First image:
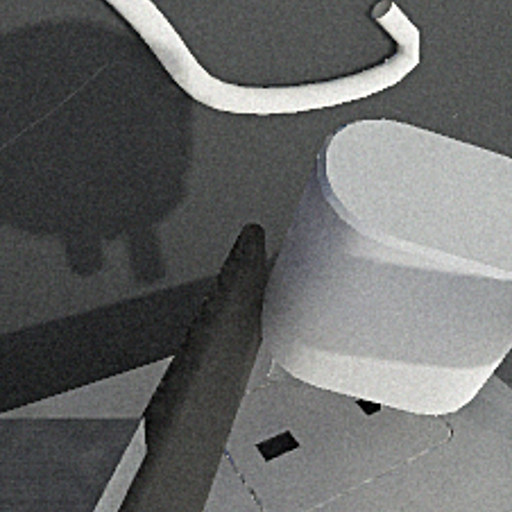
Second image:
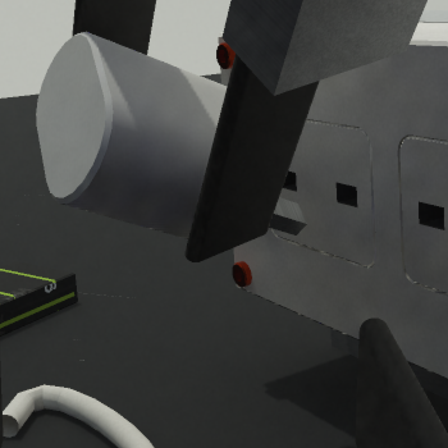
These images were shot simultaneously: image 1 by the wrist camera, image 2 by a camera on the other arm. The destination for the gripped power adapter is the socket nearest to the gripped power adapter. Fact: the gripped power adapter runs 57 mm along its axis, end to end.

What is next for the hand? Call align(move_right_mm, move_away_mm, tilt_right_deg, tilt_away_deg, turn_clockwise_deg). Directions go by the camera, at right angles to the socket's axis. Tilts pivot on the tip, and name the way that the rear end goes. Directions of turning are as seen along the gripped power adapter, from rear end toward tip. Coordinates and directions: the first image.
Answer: align(-2.0, 0.7, -14, 21, -37)

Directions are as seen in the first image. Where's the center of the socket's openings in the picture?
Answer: (328, 423)

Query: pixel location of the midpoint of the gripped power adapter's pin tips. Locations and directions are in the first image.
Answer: (341, 390)

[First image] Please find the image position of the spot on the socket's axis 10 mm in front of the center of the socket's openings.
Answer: (331, 379)

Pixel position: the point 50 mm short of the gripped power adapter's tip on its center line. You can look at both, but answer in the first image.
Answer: (436, 223)

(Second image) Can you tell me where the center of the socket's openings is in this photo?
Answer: (315, 187)

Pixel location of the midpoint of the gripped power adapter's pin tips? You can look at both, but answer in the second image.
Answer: (284, 185)

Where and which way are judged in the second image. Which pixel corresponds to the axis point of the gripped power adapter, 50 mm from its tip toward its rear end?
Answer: (99, 123)

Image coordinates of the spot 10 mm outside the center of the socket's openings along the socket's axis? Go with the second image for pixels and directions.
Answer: (281, 195)

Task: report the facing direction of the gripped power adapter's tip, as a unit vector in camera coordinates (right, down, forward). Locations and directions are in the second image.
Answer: [0.81, 0.28, 0.51]

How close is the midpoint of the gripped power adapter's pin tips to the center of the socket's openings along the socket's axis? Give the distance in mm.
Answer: 8.1 mm

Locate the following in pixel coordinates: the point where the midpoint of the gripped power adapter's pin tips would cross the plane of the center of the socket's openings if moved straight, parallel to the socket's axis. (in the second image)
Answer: (312, 179)

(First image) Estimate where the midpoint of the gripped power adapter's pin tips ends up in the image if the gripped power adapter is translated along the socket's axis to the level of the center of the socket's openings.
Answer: (339, 426)
